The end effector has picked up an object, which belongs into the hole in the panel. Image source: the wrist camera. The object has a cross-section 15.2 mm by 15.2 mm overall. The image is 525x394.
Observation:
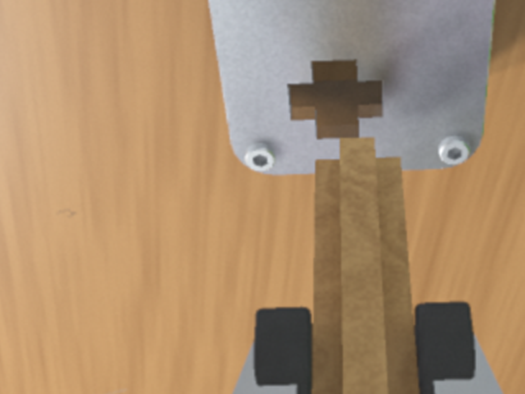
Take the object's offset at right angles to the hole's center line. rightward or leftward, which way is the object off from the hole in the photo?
rightward
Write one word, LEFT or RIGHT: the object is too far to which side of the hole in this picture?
RIGHT
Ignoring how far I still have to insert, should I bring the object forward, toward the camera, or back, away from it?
I should bring it forward.
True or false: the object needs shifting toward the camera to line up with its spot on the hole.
True
